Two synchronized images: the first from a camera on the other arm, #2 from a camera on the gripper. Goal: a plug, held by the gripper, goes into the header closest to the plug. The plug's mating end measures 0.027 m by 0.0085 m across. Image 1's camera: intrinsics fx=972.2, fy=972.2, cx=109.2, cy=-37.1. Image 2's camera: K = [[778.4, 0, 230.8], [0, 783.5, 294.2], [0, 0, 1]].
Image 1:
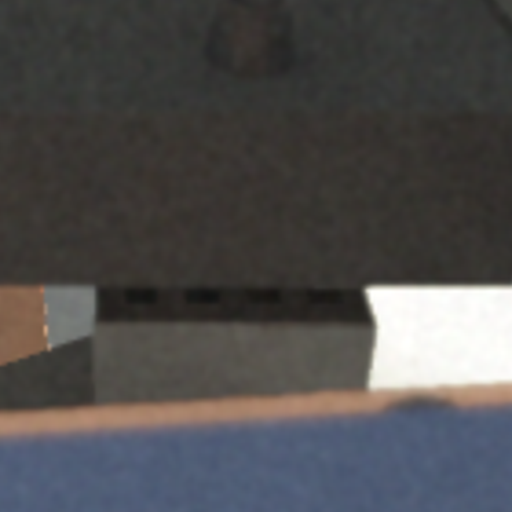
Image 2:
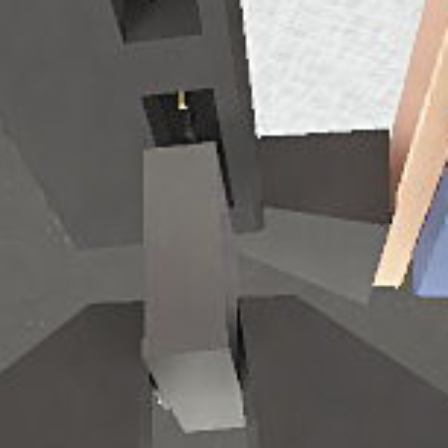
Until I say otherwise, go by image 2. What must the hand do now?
It's lined up and straight, so push it straight in.
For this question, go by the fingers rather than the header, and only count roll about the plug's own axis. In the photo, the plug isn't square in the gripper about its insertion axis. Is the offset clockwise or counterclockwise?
Counterclockwise
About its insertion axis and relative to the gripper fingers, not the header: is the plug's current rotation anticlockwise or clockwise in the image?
anticlockwise
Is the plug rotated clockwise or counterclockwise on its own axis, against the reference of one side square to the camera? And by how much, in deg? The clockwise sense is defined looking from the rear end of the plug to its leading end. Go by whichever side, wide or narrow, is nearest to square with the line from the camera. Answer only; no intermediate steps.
7 degrees counterclockwise
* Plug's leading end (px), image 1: [231, 290]
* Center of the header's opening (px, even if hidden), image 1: [236, 231]
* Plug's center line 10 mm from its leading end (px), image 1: [226, 363]
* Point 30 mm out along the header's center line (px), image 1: [219, 445]
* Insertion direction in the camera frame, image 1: [0.00, -0.90, -0.44]
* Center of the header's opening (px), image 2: [192, 158]
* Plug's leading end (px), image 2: [195, 205]
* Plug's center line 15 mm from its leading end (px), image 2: [199, 308]
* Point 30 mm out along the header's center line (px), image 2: [202, 365]
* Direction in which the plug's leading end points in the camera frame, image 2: [-0.06, -0.90, 0.43]
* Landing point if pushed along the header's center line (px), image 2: [193, 158]
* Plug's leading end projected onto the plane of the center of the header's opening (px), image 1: [236, 231]
